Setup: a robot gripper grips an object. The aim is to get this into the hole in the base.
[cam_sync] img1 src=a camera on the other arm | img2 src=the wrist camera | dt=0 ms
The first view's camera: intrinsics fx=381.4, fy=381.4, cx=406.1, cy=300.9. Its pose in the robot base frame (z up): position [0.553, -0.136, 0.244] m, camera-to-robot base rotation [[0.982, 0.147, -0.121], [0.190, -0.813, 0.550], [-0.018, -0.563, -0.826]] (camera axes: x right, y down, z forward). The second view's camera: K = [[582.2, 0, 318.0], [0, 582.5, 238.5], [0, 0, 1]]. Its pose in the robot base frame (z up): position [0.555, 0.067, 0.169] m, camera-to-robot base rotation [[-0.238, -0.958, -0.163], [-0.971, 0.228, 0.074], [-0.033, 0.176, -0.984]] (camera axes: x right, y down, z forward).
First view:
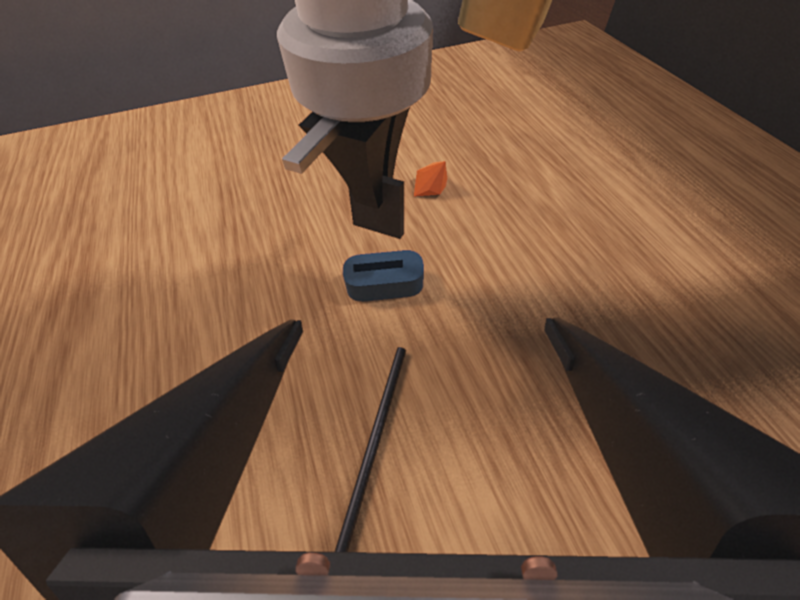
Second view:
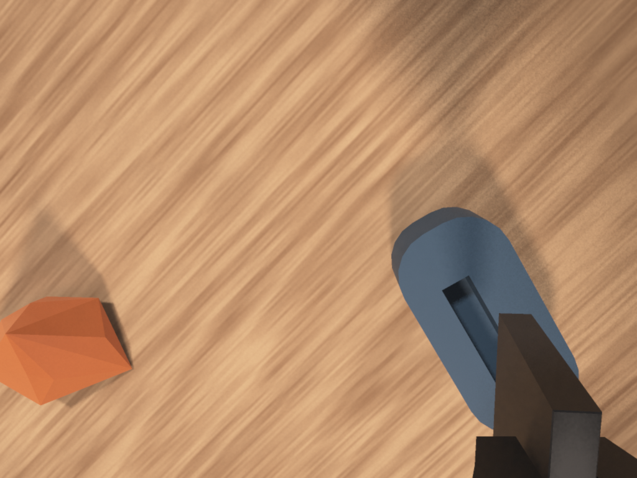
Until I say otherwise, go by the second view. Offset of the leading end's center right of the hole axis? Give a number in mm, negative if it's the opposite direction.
-4.6

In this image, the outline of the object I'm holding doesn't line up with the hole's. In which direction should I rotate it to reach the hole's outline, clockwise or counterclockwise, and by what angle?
Counterclockwise, 30°.

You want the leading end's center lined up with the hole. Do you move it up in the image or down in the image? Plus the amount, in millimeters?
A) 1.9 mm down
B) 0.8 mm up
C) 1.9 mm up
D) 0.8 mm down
D

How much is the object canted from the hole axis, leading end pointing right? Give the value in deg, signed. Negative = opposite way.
5

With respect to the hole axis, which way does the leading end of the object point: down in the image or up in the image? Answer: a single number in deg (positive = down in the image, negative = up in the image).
-1

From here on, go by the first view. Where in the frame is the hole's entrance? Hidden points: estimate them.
(378, 265)

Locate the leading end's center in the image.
(378, 229)

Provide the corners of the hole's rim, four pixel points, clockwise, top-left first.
(352, 264), (402, 259), (403, 267), (353, 272)

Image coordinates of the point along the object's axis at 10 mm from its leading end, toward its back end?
(377, 218)

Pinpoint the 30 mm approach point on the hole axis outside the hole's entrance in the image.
(374, 238)

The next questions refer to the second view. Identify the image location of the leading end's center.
(510, 397)

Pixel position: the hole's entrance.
(489, 343)

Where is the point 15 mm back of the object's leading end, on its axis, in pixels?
(526, 435)

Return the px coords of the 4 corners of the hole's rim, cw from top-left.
(441, 290), (468, 275), (536, 394), (510, 408)

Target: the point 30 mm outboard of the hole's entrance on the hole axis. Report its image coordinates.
(526, 392)

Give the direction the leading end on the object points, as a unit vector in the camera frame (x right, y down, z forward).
[0.13, -0.19, 0.97]

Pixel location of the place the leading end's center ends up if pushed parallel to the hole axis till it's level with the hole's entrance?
(472, 340)

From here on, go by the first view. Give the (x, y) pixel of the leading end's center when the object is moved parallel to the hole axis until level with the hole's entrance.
(381, 261)

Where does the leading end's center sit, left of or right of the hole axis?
Right
